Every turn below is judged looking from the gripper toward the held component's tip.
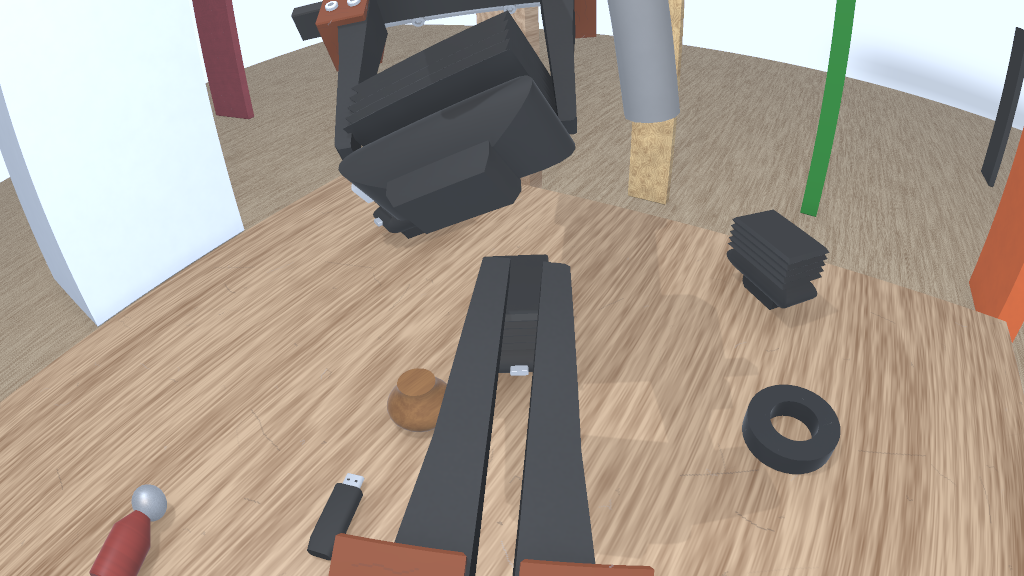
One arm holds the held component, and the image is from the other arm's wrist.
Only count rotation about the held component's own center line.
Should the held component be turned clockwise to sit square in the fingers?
No
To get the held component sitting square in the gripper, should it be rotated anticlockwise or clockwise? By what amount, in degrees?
Anticlockwise, 21°
